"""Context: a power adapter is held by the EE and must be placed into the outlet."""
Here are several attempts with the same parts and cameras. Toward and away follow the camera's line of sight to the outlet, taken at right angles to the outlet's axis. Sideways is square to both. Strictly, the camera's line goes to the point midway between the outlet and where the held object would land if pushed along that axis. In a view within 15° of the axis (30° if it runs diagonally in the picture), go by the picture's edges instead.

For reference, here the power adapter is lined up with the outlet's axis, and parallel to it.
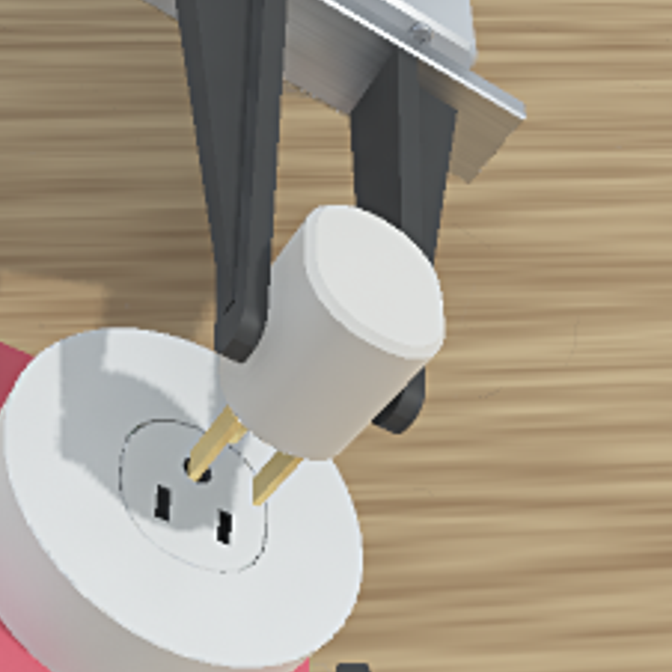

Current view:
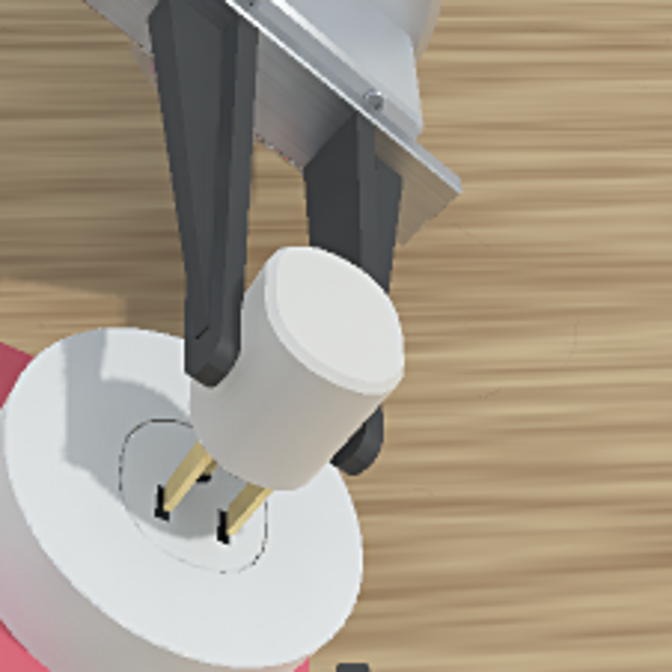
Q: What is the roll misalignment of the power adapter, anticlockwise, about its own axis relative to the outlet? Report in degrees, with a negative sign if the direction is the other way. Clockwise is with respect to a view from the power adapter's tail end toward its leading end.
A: 0

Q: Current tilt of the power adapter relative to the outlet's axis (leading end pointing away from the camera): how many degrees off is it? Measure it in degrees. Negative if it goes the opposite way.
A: 0
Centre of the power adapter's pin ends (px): [200, 489]

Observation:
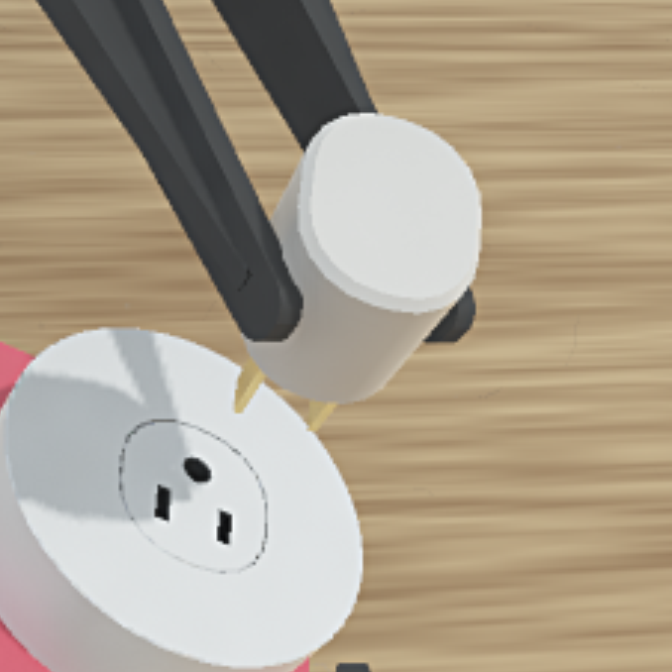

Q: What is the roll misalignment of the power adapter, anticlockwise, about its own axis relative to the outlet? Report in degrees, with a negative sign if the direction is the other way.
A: 2

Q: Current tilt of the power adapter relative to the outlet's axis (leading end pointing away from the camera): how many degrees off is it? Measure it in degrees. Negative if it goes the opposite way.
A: 20
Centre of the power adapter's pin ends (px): [278, 378]

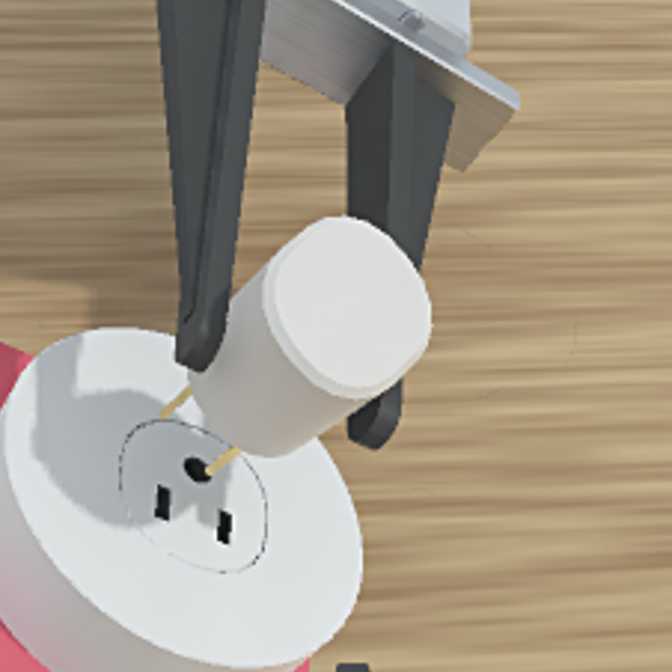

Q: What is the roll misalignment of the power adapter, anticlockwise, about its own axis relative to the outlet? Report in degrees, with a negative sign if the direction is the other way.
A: -32

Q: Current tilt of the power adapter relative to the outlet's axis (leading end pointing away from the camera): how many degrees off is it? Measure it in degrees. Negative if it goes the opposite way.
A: 16
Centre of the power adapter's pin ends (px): [212, 420]

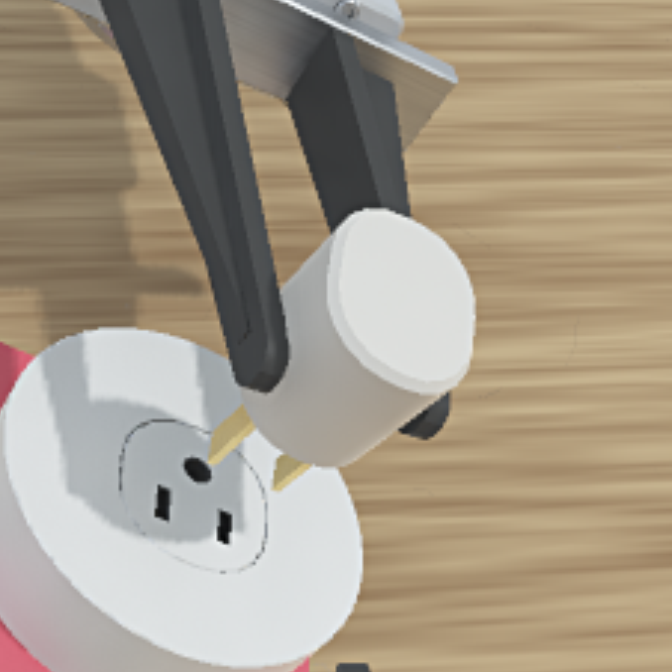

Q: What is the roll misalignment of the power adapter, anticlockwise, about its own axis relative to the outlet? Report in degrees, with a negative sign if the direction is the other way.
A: 0

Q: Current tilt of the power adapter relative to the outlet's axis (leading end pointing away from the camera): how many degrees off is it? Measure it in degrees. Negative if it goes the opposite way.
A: 11
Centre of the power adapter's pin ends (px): [249, 438]

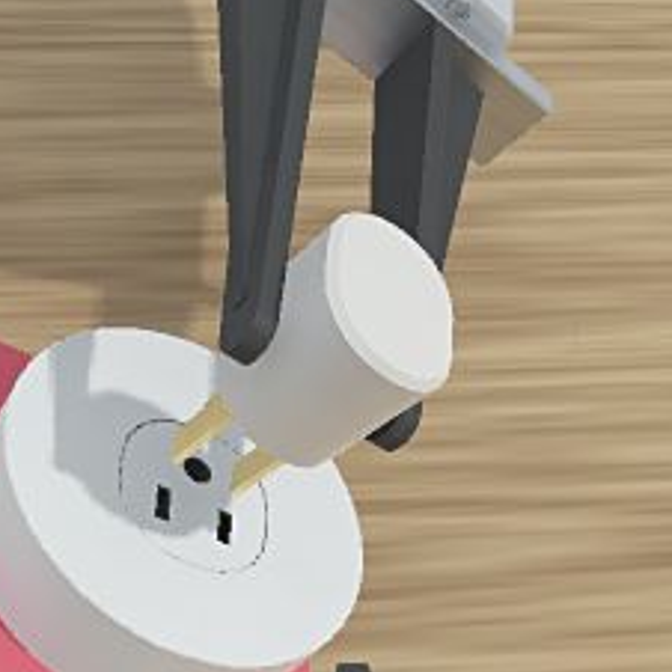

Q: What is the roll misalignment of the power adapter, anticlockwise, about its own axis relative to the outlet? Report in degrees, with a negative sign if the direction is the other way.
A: 0

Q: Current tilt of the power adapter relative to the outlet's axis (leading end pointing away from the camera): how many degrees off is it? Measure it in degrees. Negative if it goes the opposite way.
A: 3
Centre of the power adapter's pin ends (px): [208, 441]

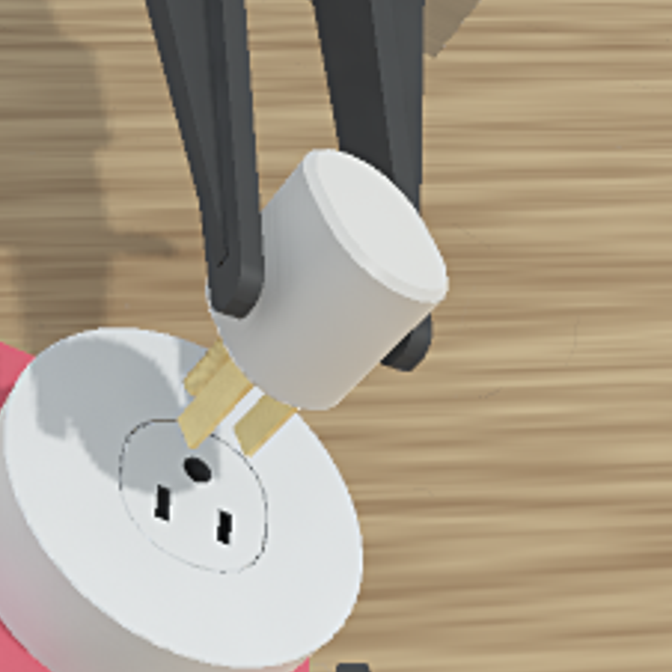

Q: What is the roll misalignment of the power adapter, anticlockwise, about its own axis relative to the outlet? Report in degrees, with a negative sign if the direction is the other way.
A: 24

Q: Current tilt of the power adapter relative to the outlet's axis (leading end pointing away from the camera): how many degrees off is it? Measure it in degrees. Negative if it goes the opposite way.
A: -6
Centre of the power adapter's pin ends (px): [203, 415]

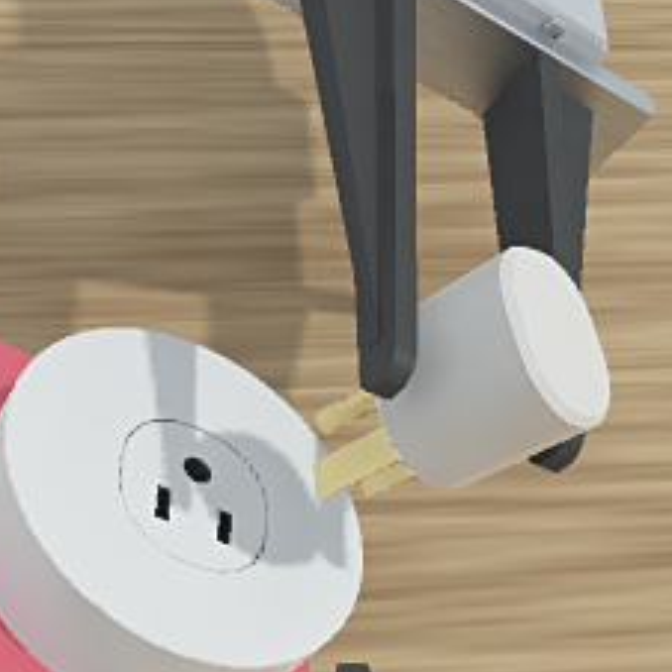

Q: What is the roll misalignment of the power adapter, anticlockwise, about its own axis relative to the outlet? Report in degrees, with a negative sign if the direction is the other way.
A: 30
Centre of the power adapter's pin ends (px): [332, 454]
